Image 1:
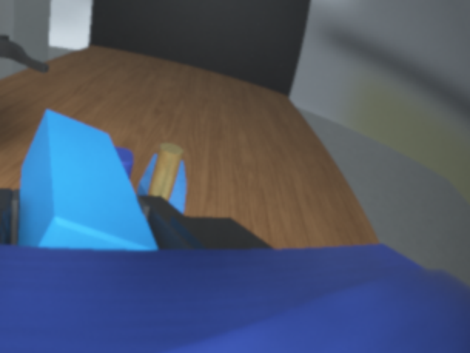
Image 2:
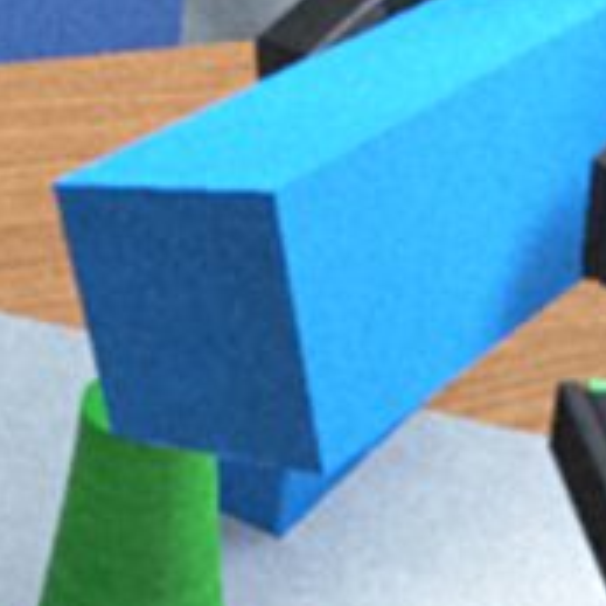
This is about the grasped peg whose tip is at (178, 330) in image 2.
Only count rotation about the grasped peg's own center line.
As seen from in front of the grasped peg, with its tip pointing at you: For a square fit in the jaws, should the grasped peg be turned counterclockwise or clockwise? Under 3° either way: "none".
clockwise
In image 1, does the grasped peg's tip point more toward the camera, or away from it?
away
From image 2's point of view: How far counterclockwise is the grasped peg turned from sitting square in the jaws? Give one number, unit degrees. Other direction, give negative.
19
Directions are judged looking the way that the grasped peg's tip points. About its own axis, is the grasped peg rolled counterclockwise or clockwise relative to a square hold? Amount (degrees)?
clockwise, 19°
